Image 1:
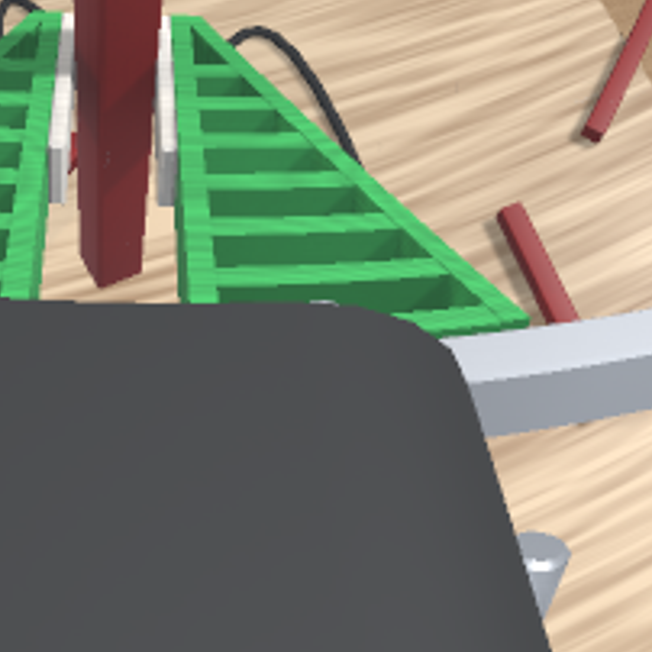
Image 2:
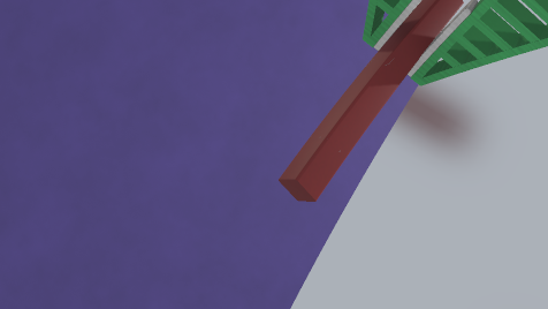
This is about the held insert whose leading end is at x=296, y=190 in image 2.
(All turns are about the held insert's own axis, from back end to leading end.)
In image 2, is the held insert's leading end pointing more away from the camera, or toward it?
Toward
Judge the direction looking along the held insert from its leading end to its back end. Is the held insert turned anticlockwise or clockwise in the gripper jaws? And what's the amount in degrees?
27 degrees clockwise
